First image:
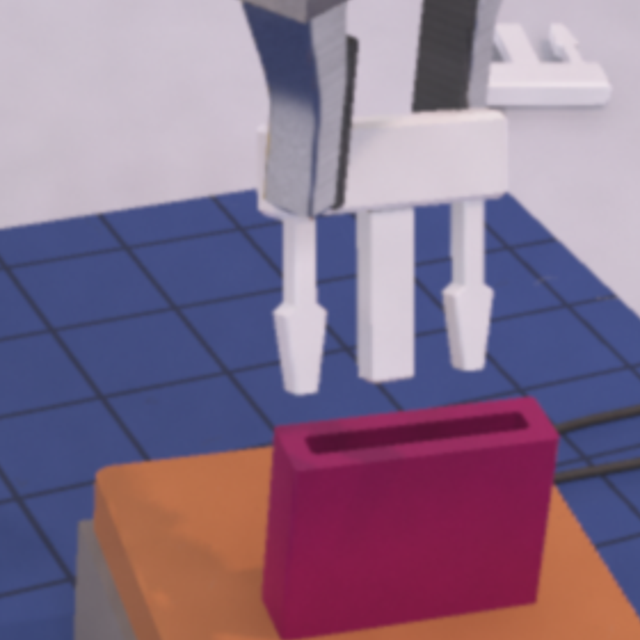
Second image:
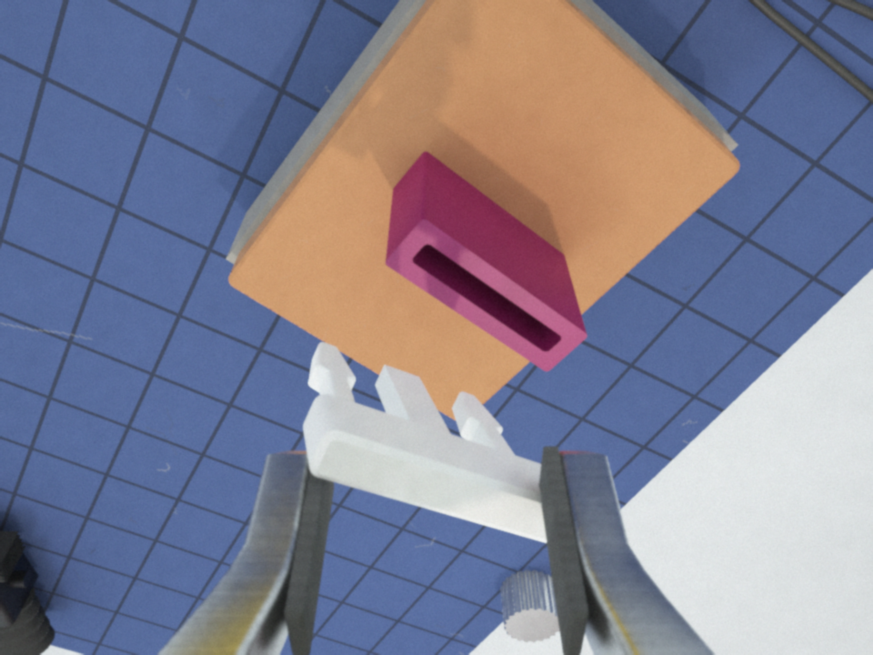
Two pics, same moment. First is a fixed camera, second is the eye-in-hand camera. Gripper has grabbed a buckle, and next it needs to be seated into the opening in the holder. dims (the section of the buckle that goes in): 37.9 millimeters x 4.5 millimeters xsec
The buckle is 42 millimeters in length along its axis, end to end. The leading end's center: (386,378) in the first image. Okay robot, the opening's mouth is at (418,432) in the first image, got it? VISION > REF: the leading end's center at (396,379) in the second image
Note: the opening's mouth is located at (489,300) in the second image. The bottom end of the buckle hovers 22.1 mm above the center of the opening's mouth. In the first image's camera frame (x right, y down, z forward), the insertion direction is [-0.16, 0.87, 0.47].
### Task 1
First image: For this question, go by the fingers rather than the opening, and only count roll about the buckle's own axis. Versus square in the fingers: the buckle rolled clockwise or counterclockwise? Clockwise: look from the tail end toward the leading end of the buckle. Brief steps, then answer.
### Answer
Across its leading end, its midline runs from (290,392) to (477,365)
Square in the fingers, that would run from (322,399) to (445,358)
So it's rolled about 26° clockwise
Final answer: clockwise

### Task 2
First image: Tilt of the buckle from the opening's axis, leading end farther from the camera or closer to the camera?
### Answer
closer

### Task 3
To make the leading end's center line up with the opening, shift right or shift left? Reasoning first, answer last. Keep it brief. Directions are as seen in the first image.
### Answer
Leading end at (386,378), opening at (418,432)
Gap along the axis ≈ 22.1 mm
Pushed straight in, it lands at (374,491)
Its miss has a component of 37.4 px left
Scale that way ≈ 6.04 px/mm
Offset = 37.4 / 6.04 = 6.2 mm
Final answer: right

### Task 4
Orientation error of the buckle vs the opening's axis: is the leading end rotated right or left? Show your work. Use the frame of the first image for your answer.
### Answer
Leading end at (386,378)
30 mm back along its center line: (384,193)
If it were straight, that would be at (402,215)
The difference has a component of 20.8 px left
At about 6.46 px/mm, that's 20.8 / 6.46 = 3.2 mm
Its tail end leans asin(3.2 / 30) = 6° that way, so its leading end points right
Final answer: right

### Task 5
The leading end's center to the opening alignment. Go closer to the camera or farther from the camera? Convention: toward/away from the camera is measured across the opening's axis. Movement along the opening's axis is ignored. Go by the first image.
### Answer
farther

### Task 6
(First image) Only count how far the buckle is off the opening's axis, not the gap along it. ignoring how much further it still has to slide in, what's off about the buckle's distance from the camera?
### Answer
it's too close

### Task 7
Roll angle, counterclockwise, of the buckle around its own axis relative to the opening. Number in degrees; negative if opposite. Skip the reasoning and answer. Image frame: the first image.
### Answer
11
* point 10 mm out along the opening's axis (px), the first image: (424,383)
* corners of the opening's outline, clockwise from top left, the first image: (302,436), (520,411), (531,428), (312,455)
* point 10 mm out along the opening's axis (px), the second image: (492,327)
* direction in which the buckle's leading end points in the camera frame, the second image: [-0.24, -0.33, 0.91]
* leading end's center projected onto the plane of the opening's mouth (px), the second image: (400,316)

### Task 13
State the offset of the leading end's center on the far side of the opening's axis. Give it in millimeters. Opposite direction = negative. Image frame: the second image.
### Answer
3.5

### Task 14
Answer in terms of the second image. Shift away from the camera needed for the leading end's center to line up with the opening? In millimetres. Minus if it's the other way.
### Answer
-3.5
